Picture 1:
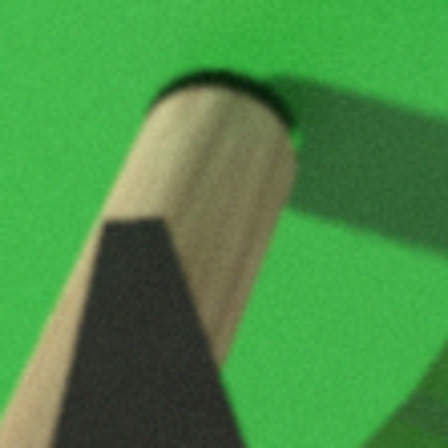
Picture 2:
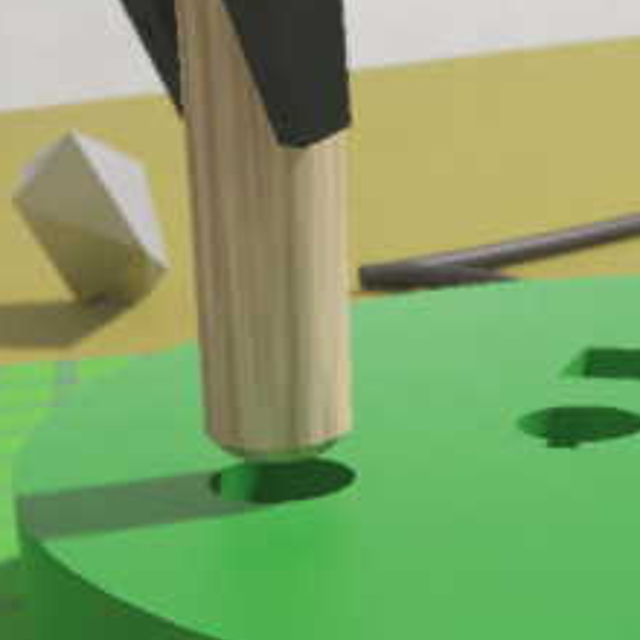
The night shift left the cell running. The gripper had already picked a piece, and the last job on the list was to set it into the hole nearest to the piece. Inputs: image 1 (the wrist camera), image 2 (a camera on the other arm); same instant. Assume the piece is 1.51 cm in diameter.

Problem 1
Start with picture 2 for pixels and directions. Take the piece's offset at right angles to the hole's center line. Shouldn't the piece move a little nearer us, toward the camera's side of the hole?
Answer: No

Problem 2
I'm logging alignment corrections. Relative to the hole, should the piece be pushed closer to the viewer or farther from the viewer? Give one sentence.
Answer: It should be pushed farther from the viewer.
